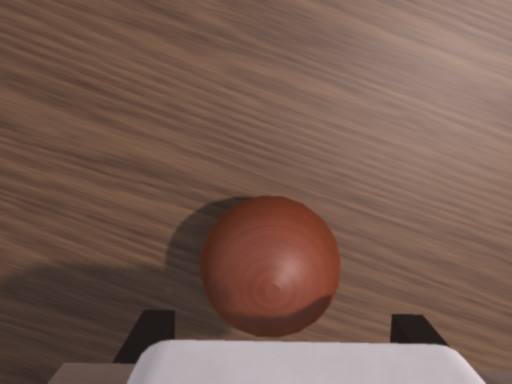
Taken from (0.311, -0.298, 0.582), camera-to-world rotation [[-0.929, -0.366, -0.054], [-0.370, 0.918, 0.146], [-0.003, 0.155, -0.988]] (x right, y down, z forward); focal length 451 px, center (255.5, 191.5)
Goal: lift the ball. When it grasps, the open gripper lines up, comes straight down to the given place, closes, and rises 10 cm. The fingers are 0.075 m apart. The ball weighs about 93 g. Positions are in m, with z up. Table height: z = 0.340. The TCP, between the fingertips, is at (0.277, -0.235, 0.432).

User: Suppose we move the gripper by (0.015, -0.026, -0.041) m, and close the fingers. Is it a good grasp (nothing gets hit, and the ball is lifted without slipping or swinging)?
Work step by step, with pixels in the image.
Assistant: Open fingertips: (180, 215) and (354, 218)
Their height above the table: 0.051 m
Way in: clear.
The fingers overlap it by 0.007 m from their tips.
They meet a corner or a slope.
That's too steep for friction to hold.
Answer: No.
